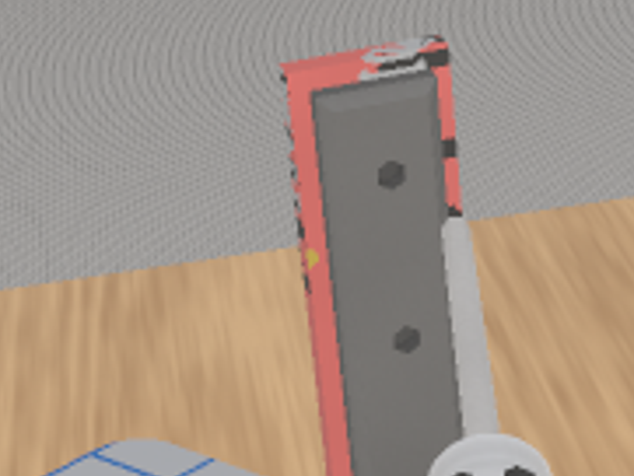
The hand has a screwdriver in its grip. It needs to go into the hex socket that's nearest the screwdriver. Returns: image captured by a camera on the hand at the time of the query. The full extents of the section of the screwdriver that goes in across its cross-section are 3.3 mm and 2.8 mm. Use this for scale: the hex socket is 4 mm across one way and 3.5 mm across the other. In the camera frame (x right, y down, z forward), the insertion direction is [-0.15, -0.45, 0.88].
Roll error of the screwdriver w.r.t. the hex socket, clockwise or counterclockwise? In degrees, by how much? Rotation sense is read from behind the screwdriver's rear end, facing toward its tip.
Can't tell exactly from this view: probably between 19° counterclockwise and 52° counterclockwise. A closer look or another angle would help.
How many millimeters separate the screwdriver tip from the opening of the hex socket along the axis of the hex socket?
29 mm
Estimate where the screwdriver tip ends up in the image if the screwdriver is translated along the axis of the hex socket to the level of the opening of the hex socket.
(393, 153)
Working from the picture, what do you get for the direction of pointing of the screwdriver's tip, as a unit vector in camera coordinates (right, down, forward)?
[0.07, -0.48, 0.87]
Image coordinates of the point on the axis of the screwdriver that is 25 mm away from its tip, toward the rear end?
(466, 313)
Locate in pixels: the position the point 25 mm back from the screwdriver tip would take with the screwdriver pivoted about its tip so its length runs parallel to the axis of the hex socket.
(520, 306)
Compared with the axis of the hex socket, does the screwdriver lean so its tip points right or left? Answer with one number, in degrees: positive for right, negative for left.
+13
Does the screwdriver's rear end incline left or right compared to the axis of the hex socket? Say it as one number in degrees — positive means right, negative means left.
-13
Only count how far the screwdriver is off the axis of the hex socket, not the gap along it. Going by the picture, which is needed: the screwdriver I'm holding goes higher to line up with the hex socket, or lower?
lower
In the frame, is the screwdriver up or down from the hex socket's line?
It's up from the line in the frame.
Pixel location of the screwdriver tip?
(455, 228)
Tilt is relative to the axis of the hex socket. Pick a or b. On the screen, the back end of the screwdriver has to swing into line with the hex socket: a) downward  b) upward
b
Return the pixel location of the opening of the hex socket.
(391, 175)
